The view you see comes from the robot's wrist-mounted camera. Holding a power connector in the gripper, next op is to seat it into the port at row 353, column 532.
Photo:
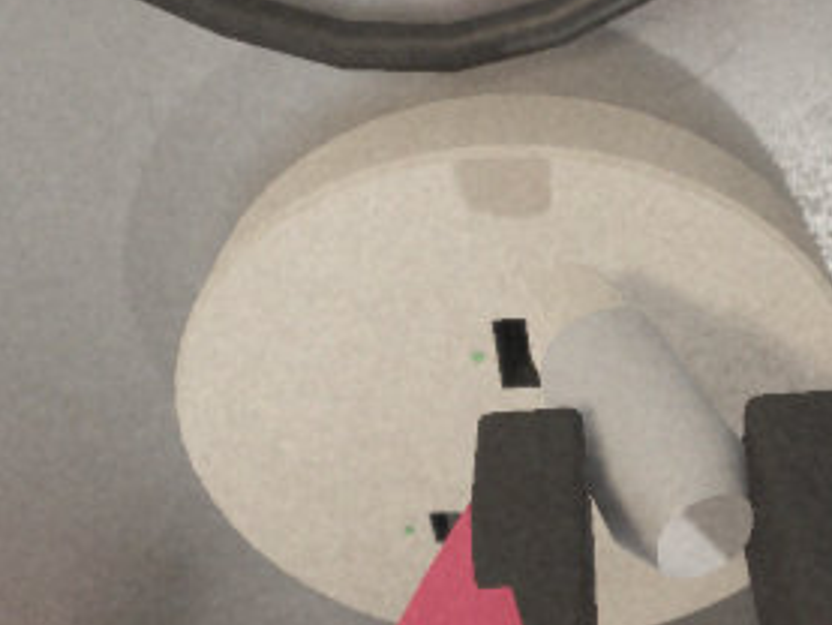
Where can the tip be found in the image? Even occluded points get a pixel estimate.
(562, 306)
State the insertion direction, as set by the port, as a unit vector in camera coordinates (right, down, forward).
[0.00, -0.65, 0.76]
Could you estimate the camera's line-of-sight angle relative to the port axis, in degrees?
40.1
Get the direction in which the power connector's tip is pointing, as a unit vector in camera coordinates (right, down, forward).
[-0.32, -0.58, 0.74]
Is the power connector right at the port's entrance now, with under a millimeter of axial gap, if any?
No
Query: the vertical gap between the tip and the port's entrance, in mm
12.9
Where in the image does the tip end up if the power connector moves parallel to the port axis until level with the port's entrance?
(562, 249)
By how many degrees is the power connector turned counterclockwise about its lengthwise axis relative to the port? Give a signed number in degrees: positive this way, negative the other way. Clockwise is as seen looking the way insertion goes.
0.7
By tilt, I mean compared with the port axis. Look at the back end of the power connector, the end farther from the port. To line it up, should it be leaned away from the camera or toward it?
Away
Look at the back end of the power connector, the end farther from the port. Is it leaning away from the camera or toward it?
Toward it
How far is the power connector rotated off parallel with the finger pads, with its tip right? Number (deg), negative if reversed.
-19.0
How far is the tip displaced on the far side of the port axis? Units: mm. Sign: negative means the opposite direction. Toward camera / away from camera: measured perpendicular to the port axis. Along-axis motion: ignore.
-18.6
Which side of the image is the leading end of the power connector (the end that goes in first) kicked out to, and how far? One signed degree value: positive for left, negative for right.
18.9°
